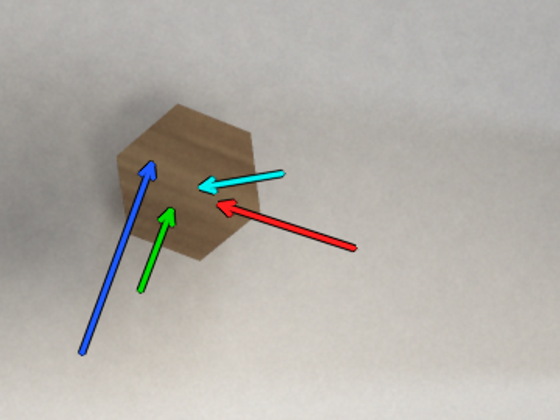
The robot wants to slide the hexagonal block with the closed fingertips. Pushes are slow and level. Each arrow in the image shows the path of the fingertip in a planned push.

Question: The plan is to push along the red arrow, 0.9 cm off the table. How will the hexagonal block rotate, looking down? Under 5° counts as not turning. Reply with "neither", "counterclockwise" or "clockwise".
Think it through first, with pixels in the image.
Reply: The push goes from (353, 248) to (219, 204).
In the image, it goes mostly left.
The center of mass is at (182, 188). Projected to the push's height, it's at (178, 191).
The push's line passes through the center of mass.
Pushing left, through the center of mass, slides it with almost no turn.
Answer: neither
